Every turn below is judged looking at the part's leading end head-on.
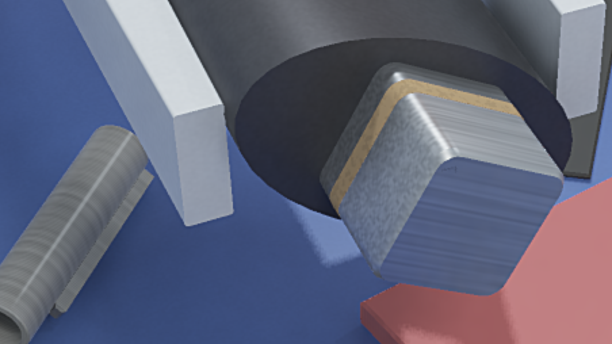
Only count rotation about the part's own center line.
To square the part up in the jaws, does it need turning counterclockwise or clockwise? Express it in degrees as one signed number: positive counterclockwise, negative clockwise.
31
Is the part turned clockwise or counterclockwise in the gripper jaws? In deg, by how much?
clockwise, 31°
